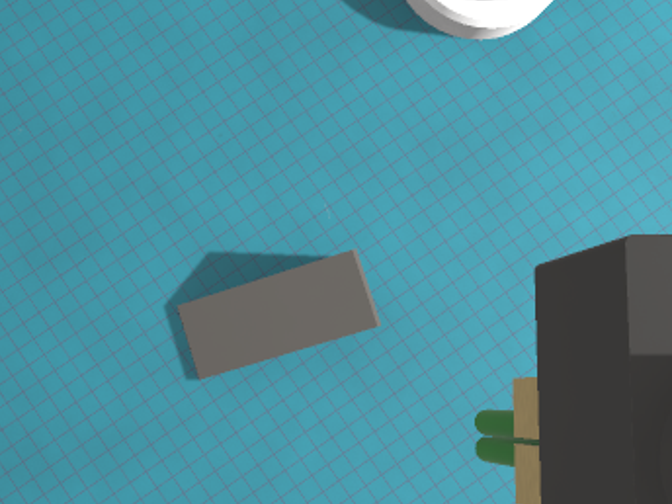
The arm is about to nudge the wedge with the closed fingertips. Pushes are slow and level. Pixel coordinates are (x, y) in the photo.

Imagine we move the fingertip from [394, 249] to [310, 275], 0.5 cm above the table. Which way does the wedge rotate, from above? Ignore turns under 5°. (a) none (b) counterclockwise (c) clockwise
b
